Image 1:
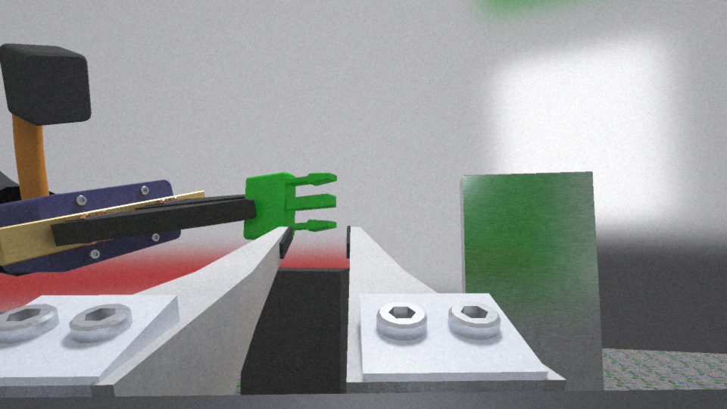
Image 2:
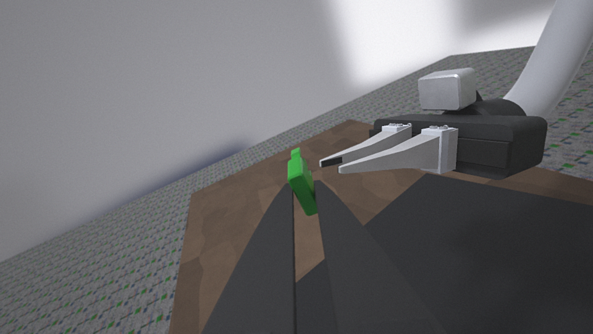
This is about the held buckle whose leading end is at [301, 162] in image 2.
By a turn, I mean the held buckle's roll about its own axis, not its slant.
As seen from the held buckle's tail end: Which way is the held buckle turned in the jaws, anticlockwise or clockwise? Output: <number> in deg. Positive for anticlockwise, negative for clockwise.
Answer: 18
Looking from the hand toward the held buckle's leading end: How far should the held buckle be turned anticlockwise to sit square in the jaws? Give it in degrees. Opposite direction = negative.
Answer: -18
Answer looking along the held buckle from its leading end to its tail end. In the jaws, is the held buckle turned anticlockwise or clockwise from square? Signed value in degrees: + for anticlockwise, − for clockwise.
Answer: -18
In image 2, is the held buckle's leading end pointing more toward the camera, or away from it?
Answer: Away
